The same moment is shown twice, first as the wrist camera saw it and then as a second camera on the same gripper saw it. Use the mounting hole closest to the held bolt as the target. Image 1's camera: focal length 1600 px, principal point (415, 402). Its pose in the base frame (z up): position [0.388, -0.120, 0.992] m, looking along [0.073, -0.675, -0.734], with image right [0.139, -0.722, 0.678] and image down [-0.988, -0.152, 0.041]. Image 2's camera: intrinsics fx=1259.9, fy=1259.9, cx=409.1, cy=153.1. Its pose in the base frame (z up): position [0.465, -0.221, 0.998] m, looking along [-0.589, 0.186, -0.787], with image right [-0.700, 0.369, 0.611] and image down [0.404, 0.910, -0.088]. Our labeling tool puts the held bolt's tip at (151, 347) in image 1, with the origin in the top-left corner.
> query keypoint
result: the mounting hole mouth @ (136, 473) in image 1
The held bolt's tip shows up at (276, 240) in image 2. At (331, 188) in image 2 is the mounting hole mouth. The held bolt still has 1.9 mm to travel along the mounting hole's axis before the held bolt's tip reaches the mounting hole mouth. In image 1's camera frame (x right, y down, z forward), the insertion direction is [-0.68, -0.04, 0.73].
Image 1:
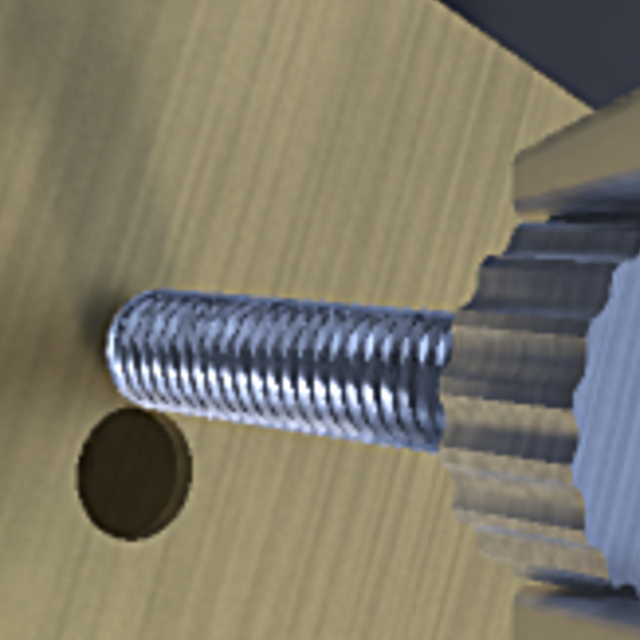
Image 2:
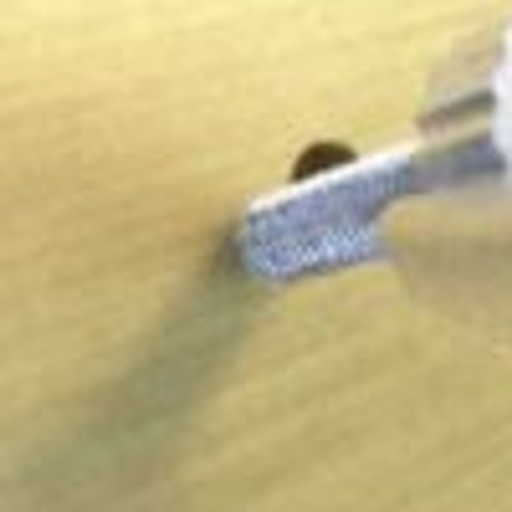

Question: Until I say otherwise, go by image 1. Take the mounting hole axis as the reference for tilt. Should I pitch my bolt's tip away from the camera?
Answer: Yes.

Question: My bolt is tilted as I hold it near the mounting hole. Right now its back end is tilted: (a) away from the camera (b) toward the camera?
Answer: a

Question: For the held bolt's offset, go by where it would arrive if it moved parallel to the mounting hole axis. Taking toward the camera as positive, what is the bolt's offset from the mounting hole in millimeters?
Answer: 0.8 mm

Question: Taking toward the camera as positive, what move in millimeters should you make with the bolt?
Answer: -0.8 mm

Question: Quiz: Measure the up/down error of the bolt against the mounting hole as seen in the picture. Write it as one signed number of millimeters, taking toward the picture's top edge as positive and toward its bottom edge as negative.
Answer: +10.4 mm

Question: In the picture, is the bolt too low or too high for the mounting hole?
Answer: It's too high in the picture.

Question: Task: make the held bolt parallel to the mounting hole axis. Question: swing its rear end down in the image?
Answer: No

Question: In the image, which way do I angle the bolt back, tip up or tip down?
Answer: Tip down

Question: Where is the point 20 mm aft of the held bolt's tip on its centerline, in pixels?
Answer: (326, 368)

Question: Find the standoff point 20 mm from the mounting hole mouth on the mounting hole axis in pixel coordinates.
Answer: (285, 493)

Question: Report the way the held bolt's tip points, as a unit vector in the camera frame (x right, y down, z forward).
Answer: [-0.75, -0.10, 0.65]

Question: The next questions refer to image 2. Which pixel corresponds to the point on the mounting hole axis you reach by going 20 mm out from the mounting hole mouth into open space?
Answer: (442, 175)

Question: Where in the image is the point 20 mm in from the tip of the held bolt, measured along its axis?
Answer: (382, 208)

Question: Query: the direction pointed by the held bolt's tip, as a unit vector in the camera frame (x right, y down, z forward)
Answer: [-0.59, 0.21, 0.78]

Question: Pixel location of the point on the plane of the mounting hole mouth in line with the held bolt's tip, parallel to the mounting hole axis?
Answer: (267, 241)

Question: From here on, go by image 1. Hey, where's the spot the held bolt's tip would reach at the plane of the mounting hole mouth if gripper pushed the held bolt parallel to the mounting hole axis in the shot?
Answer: (138, 347)
